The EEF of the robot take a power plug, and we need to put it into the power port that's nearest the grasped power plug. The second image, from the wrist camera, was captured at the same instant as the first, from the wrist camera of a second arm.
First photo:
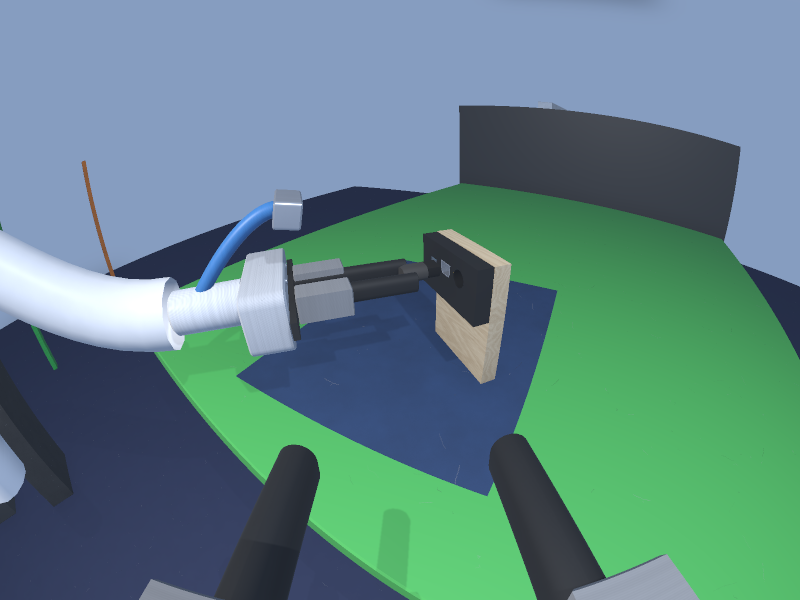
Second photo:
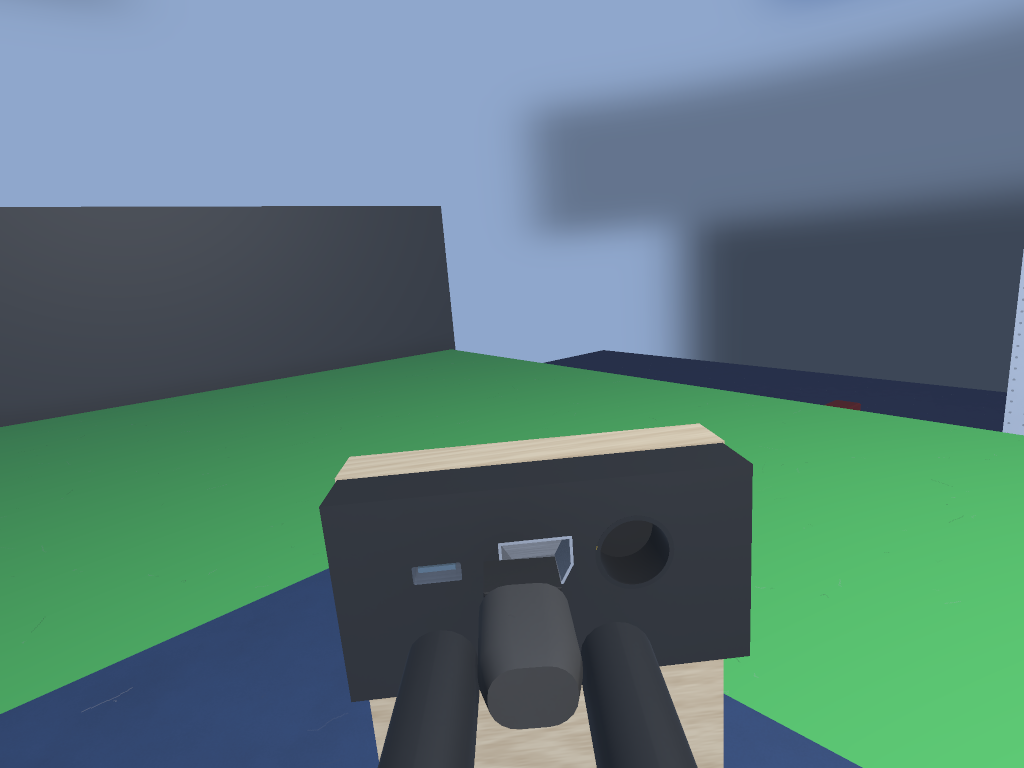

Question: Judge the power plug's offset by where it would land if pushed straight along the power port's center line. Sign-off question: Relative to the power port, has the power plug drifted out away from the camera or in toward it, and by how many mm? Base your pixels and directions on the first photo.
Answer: Out away from the camera, 4 mm
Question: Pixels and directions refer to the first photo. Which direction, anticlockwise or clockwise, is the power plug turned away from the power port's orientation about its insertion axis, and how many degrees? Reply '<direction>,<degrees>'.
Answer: clockwise,2
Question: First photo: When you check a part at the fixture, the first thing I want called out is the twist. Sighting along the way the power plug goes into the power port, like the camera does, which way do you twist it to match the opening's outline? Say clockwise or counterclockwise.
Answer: counterclockwise
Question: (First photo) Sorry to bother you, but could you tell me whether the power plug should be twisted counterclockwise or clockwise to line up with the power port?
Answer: Counterclockwise
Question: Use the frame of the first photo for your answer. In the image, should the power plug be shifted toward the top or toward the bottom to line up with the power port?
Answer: Toward the bottom
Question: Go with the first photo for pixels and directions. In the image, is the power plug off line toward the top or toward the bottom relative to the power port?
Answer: Toward the top
